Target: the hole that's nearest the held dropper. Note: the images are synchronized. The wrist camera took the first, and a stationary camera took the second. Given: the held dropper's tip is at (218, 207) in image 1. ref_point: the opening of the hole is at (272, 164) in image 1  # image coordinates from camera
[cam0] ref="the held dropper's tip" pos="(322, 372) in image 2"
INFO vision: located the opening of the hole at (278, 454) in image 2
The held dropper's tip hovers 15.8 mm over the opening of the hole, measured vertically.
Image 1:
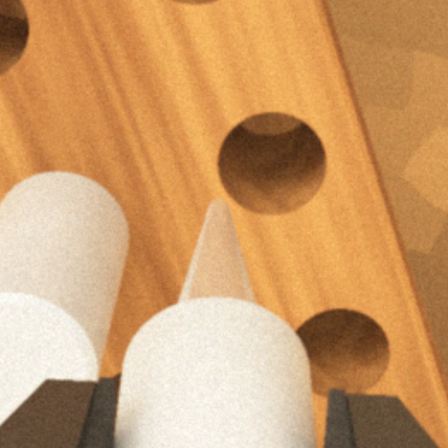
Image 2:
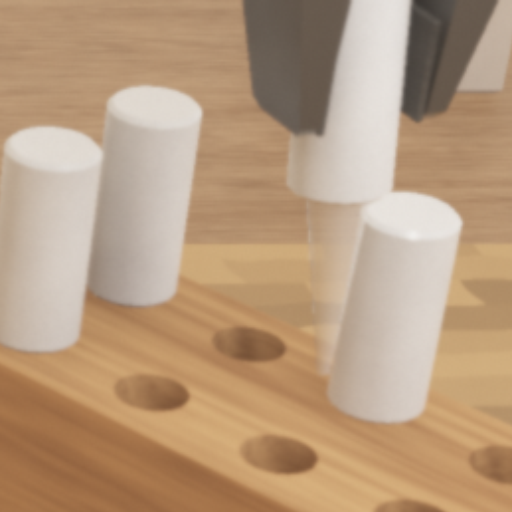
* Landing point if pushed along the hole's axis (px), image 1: (222, 164)
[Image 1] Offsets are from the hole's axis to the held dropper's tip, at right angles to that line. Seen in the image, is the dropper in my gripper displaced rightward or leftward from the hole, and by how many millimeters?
Leftward, 6.7 mm
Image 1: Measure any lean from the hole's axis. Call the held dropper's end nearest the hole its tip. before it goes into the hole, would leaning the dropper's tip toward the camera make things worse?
yes
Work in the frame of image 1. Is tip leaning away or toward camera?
toward
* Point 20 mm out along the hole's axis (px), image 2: (295, 358)
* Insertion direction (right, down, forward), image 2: [-0.05, 0.81, 0.58]
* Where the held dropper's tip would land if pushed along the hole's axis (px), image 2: (308, 448)
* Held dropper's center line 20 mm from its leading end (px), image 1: (217, 292)
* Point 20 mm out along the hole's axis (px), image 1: (273, 221)
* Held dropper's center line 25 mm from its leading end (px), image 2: (334, 242)
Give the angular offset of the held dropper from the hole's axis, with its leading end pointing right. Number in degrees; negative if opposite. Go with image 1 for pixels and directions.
-1
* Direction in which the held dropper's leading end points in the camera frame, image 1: [-0.01, -0.52, 0.86]
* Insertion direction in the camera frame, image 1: [0.01, -0.42, 0.91]
